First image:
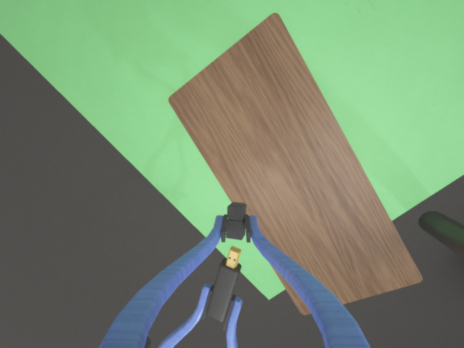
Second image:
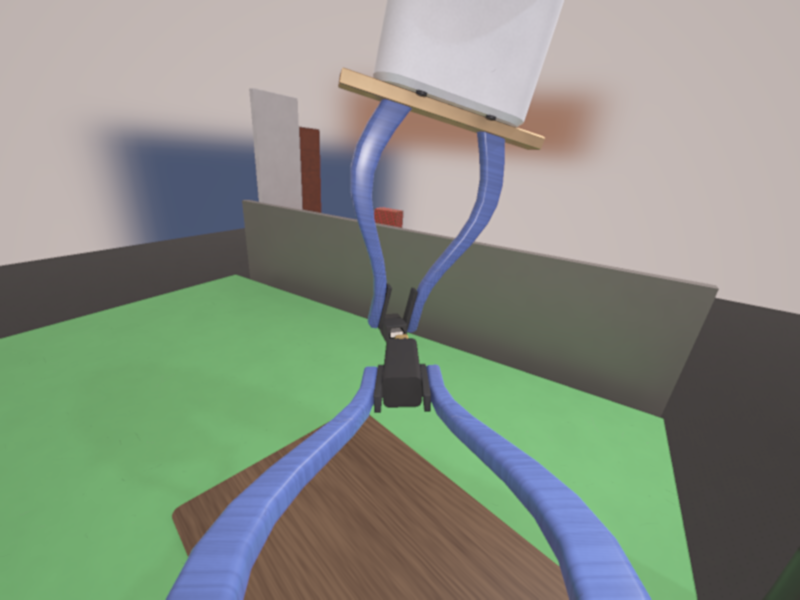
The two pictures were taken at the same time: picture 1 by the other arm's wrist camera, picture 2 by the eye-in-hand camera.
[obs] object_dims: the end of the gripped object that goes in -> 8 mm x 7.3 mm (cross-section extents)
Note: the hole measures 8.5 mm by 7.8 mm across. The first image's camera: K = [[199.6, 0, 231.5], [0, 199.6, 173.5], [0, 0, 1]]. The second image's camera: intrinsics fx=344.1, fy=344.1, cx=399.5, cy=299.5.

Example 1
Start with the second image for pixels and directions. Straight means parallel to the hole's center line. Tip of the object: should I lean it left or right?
Left.

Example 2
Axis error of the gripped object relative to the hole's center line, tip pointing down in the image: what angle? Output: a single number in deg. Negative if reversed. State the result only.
0

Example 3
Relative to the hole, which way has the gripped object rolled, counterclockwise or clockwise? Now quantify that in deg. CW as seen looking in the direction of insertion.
0°
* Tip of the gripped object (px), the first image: x=235, y=249
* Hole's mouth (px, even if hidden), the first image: x=235, y=236
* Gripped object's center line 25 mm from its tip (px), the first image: x=226, y=280
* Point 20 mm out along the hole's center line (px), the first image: x=234, y=263
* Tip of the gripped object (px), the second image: x=401, y=341
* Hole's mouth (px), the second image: x=397, y=335
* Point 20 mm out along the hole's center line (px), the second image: x=406, y=348
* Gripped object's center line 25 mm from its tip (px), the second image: x=401, y=361
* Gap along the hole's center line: 9 mm
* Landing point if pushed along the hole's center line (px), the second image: x=397, y=335
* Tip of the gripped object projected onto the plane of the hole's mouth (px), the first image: x=236, y=236

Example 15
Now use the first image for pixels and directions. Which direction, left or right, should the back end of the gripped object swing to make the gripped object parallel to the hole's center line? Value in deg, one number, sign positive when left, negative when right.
-13

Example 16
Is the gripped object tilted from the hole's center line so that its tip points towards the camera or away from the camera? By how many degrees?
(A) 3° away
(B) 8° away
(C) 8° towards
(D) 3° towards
D

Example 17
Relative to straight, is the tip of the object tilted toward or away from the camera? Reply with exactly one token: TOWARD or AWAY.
TOWARD
